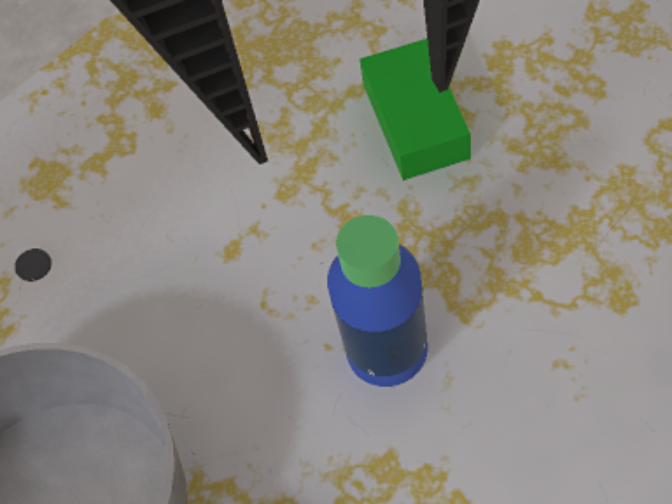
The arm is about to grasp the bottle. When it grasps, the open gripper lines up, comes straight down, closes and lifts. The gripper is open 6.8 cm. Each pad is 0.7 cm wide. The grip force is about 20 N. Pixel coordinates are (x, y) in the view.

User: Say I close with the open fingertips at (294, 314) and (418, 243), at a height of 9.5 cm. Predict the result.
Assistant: It's held firmly, and lifts cleanly.
